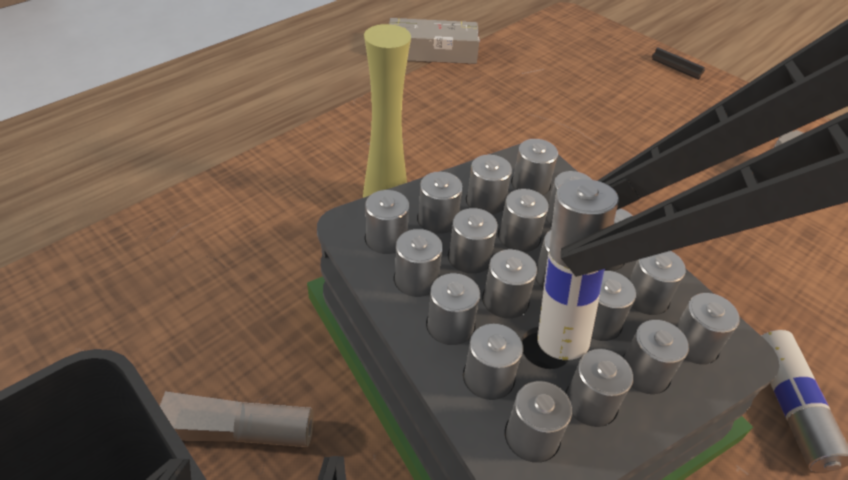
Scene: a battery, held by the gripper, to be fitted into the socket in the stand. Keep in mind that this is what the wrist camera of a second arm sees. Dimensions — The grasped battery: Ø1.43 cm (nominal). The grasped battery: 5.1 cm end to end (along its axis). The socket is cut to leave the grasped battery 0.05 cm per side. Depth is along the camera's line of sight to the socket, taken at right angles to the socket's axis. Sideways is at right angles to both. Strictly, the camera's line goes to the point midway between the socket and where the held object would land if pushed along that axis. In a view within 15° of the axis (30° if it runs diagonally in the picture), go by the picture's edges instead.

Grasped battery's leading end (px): (563, 341)
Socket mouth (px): (546, 347)
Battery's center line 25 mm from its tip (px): (574, 274)
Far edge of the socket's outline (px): (552, 328)
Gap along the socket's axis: 11.9 mm
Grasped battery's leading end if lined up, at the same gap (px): (553, 323)
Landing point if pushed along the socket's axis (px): (554, 364)

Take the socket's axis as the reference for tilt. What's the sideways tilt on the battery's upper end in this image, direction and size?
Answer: Left, 7.1°

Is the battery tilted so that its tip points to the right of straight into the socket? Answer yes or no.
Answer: yes

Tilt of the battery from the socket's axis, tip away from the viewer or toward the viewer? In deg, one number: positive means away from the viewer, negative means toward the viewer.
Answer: -5.4

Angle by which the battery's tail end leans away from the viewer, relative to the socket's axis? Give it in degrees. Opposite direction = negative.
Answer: 5.4

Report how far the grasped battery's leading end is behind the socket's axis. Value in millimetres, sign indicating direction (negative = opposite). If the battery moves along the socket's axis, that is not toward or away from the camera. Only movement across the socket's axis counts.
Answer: -4.7

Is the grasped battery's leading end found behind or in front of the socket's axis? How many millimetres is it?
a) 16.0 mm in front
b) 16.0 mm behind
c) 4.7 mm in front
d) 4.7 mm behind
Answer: c
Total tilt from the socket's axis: 8.9°
